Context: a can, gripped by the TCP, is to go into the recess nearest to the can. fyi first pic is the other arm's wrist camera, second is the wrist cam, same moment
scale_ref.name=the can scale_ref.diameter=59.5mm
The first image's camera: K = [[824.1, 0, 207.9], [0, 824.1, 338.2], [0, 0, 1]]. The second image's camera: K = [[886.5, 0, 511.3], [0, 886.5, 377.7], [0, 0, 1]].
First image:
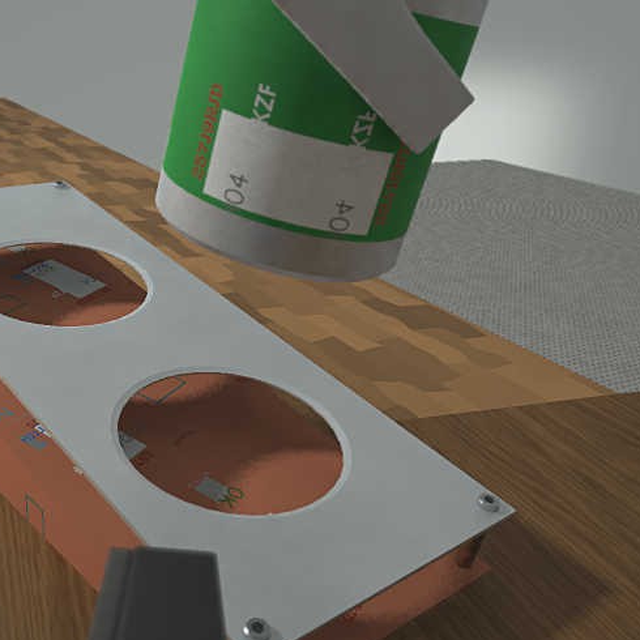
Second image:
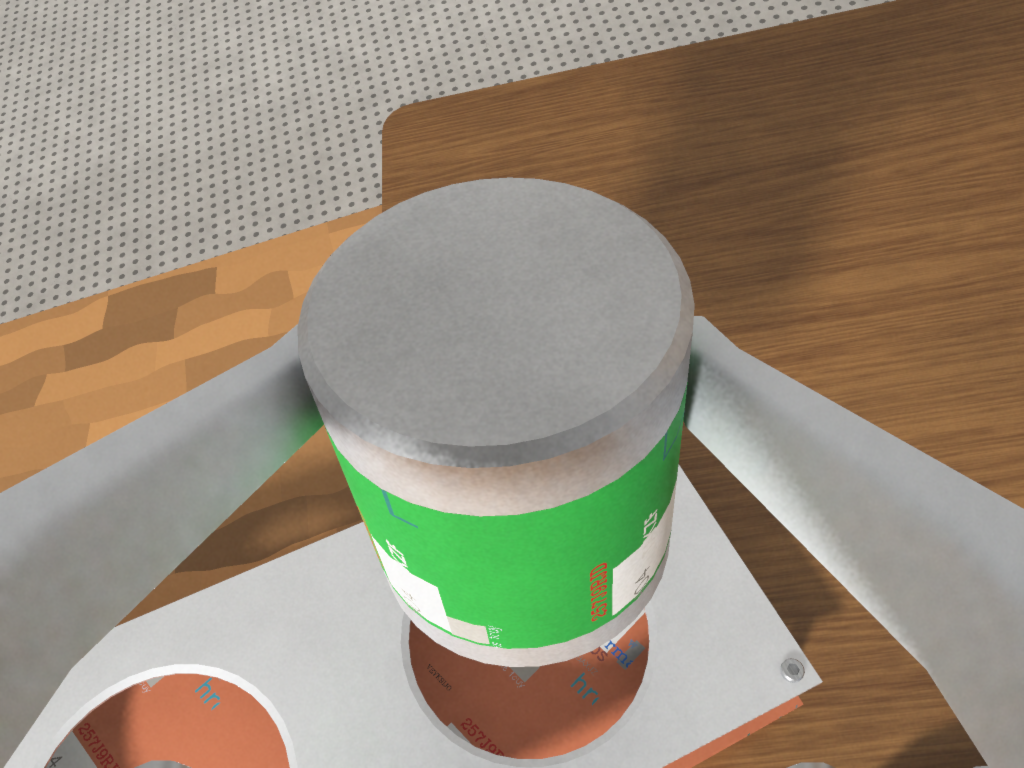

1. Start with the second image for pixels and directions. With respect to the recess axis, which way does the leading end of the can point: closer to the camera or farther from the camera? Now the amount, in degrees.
Closer, 5 deg
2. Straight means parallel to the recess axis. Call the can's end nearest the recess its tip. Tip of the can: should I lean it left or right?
Left.
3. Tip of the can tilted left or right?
Right
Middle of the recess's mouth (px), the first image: (231, 433)
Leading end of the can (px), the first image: (274, 233)
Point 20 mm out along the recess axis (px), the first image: (244, 373)
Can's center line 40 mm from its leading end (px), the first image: (321, 65)
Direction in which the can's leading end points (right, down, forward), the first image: [-0.23, 0.87, 0.43]
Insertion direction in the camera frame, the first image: [-0.15, 0.85, 0.50]
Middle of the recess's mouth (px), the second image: (528, 630)
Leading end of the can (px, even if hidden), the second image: (525, 532)
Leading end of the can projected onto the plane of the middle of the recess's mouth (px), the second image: (528, 629)
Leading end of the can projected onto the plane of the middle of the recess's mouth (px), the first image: (232, 433)
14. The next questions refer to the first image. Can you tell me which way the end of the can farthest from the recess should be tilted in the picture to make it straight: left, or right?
Left
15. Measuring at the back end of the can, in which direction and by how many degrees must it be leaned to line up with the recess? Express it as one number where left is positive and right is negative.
+4°
